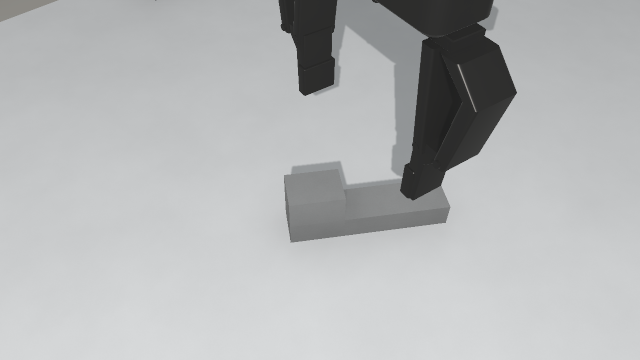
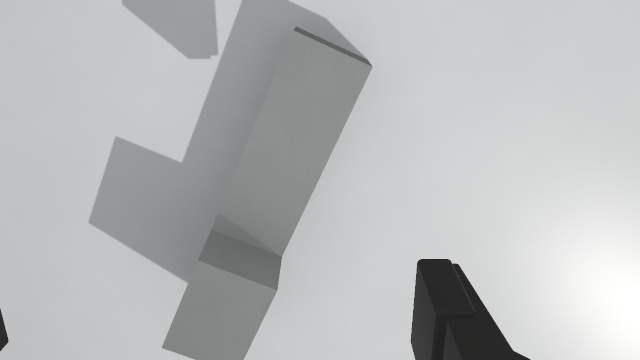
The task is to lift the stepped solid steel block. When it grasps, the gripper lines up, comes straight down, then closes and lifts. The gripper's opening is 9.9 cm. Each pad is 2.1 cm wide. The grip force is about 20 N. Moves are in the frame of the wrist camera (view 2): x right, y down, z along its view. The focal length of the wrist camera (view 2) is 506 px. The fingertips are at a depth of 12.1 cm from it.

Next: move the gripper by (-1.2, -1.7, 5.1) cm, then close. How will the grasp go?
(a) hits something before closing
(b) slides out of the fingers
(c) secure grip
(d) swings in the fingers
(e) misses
b

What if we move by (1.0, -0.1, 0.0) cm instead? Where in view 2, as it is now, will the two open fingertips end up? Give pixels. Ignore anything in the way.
(43, 297) and (456, 298)

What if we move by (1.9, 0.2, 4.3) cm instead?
(141, 274) and (445, 275)
